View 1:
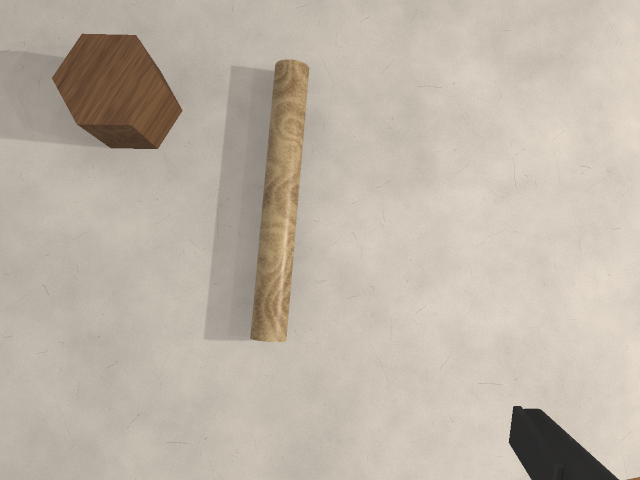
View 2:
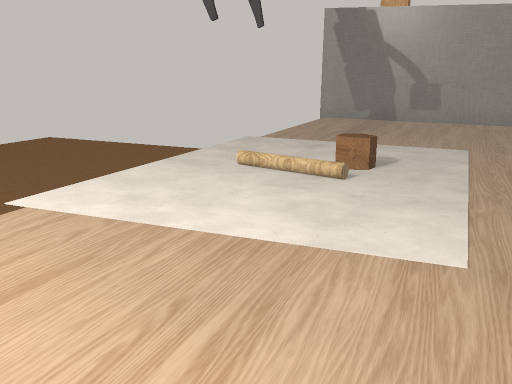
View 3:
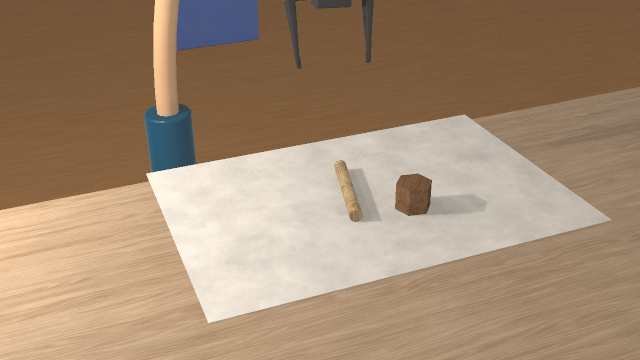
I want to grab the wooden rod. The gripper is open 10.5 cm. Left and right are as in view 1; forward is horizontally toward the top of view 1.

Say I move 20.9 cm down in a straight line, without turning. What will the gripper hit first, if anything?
The table
